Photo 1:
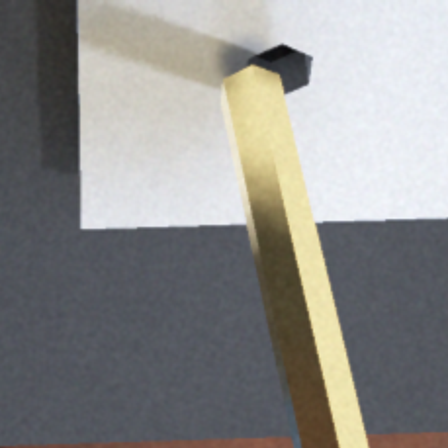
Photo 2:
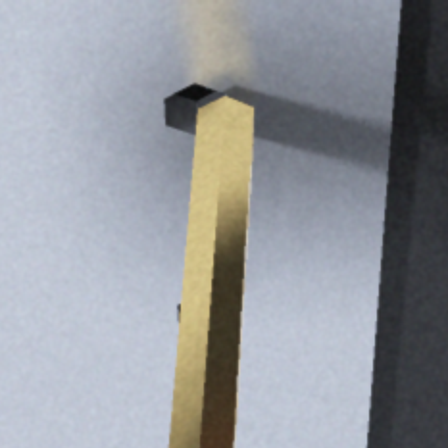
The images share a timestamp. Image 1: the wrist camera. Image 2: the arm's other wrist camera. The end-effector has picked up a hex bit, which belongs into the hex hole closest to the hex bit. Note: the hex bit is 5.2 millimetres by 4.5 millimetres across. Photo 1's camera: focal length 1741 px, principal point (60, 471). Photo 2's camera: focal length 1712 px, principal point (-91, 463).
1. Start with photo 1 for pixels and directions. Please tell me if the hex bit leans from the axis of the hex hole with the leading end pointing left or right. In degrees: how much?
4° left
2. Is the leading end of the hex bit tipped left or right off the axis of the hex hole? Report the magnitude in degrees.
4° left
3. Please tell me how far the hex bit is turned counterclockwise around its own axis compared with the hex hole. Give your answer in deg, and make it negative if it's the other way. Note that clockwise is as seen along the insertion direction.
0
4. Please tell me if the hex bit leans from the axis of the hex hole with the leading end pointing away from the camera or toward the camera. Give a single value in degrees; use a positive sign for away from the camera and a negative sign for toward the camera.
-2
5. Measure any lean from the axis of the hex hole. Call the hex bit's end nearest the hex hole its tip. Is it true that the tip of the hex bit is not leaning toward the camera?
No
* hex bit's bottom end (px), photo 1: (249, 86)
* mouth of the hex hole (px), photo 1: (278, 71)
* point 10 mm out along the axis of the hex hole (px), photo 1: (291, 163)
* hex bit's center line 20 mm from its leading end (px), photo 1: (293, 282)
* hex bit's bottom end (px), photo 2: (226, 117)
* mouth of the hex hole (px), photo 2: (195, 109)
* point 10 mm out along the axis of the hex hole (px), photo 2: (198, 197)
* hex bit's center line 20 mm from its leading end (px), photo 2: (213, 298)
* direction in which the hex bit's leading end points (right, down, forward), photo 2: [0.16, -0.80, 0.58]
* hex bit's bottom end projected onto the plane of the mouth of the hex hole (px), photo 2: (225, 106)
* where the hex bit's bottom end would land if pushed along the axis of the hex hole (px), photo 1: (247, 74)
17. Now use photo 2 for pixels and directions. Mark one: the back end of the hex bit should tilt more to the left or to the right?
right
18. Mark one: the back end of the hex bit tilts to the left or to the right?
left
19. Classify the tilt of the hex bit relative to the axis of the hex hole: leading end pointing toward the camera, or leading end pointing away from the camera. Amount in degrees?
1° away
